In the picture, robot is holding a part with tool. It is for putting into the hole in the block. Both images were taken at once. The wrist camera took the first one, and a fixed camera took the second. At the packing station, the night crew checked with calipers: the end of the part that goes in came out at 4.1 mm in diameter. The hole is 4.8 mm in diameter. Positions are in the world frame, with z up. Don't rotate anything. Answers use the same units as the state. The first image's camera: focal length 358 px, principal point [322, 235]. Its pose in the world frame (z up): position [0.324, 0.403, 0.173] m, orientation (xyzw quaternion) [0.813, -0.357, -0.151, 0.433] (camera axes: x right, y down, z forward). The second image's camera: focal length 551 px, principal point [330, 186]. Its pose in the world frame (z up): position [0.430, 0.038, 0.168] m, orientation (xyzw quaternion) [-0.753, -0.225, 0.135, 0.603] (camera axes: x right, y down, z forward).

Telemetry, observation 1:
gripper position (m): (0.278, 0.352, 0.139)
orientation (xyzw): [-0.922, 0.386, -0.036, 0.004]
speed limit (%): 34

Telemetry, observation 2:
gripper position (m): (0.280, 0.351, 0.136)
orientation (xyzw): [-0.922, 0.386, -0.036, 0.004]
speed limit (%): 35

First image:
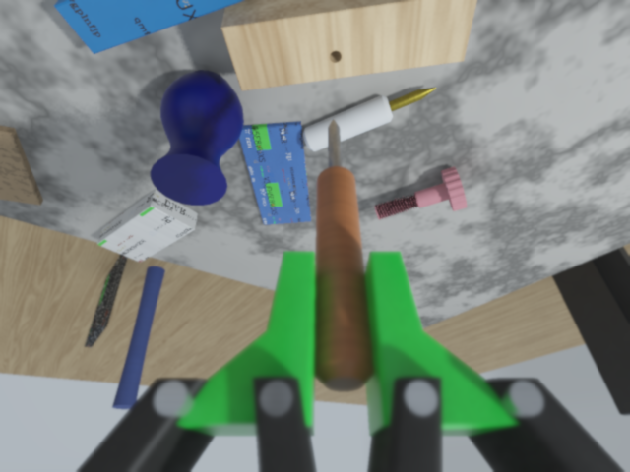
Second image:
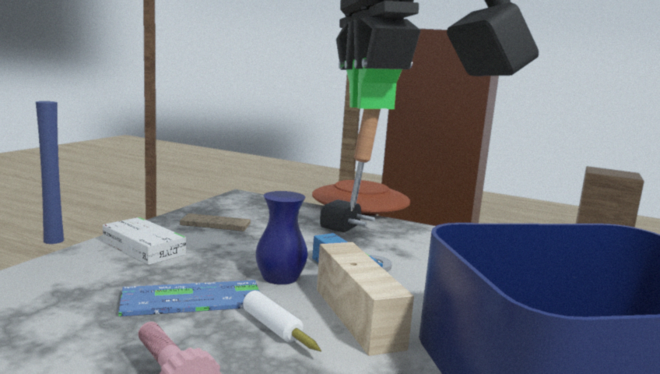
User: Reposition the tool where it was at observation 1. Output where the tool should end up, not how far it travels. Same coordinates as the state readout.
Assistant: (0.278, 0.352, 0.139)

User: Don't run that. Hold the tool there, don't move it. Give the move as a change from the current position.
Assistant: (0.000, 0.000, 0.000)
